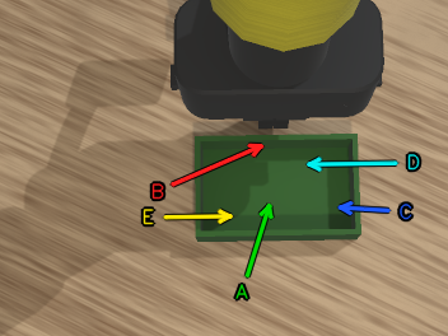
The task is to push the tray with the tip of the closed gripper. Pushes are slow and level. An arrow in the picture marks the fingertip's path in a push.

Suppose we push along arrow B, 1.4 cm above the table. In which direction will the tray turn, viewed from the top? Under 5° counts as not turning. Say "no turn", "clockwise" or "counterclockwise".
clockwise
